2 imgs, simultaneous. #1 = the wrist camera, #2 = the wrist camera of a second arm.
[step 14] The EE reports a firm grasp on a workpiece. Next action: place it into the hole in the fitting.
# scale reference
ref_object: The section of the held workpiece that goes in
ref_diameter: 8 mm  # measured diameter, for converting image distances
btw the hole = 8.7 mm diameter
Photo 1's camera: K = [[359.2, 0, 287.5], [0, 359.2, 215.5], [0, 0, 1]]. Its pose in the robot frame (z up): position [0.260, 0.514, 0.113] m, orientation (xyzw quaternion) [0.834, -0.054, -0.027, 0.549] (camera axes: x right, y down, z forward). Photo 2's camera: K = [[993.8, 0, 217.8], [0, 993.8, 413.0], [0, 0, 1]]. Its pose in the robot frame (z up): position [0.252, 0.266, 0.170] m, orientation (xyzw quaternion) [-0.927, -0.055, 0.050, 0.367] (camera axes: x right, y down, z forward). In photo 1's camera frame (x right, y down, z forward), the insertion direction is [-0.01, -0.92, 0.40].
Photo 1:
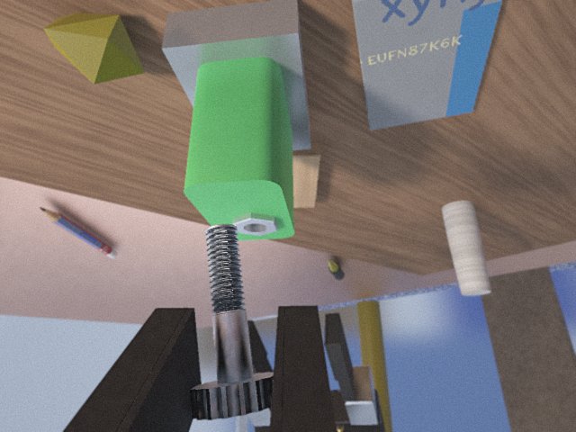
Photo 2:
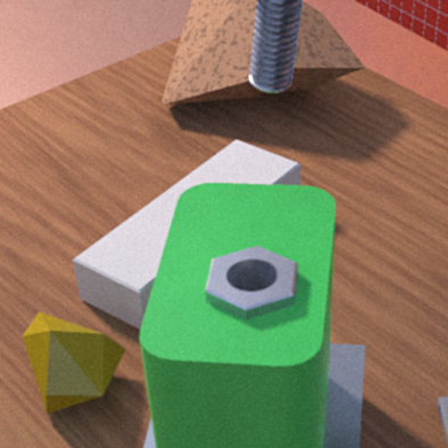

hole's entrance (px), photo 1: (255,228)
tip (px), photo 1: (221,228)
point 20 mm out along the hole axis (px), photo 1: (254,283)
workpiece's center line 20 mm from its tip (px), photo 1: (229,311)
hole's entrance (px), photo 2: (251,275)
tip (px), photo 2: (270,80)
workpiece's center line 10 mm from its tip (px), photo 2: (276,30)
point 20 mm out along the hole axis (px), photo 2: (248,171)
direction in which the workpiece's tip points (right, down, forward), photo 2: [-0.06, 0.60, 0.80]
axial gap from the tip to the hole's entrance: 14.7 mm
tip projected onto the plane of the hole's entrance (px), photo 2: (271,151)
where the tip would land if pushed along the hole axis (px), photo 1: (224,176)

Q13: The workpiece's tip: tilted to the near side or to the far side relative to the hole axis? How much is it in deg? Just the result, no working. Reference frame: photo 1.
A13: 4 degrees to the near side

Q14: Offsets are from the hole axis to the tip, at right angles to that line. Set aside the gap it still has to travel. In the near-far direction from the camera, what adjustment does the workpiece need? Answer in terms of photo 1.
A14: Move it farther from the camera.

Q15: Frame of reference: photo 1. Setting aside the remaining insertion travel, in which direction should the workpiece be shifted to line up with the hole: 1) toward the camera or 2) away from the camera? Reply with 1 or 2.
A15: 2

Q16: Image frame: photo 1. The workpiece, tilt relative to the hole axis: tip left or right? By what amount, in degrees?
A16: 8 degrees left

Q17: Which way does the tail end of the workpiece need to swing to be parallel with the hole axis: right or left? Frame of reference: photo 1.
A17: left
